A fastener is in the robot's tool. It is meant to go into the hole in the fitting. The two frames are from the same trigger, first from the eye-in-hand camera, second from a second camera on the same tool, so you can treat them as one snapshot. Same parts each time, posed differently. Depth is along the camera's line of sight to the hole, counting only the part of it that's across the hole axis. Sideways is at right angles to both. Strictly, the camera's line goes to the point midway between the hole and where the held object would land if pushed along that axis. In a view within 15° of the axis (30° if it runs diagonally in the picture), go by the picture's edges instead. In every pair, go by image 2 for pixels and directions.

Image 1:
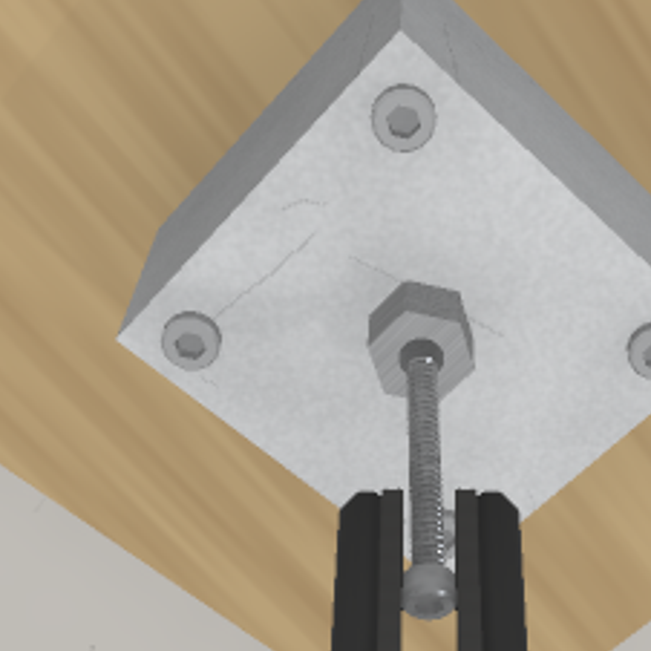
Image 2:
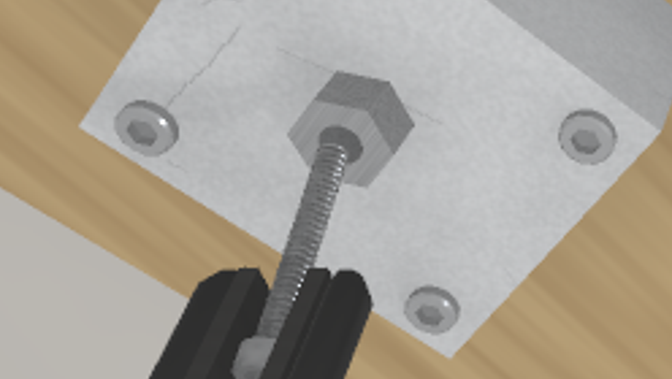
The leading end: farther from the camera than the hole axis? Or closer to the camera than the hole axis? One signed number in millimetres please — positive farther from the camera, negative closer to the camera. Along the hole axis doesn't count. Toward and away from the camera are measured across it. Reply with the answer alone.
-0.2

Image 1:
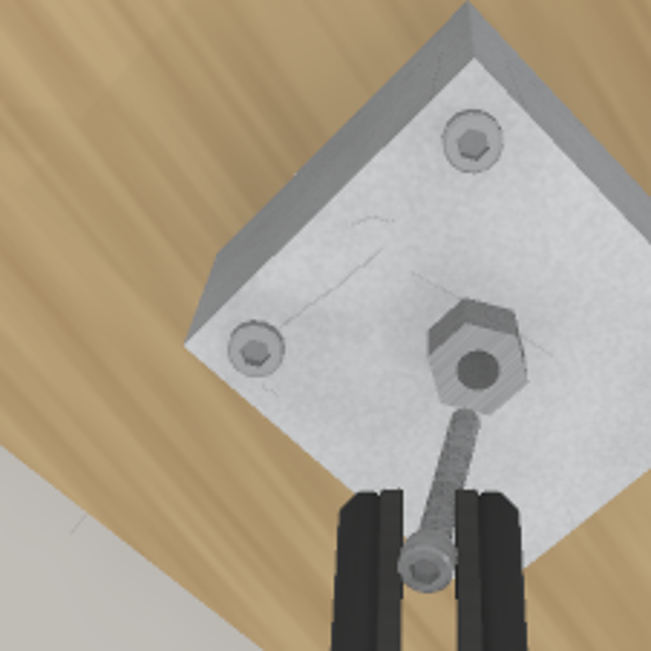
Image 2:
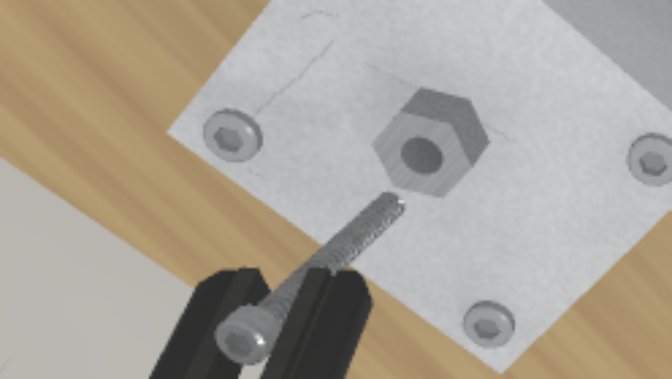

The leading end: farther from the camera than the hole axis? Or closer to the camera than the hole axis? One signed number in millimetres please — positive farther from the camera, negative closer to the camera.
+2.7

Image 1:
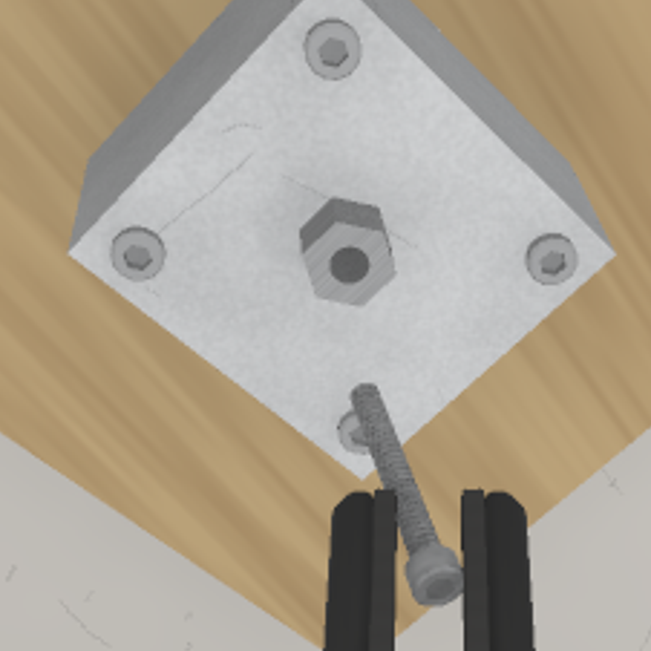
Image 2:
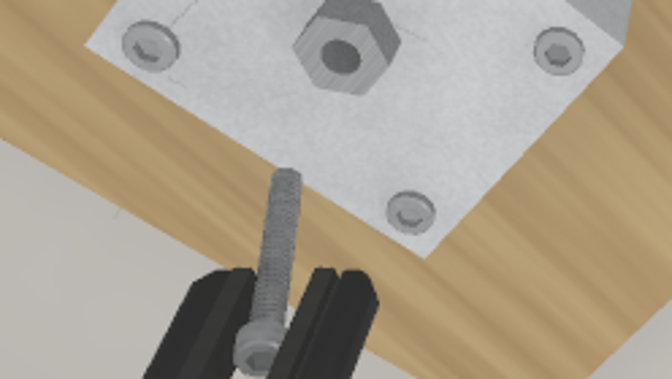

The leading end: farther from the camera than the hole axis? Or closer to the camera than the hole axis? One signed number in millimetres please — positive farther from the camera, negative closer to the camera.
+1.9
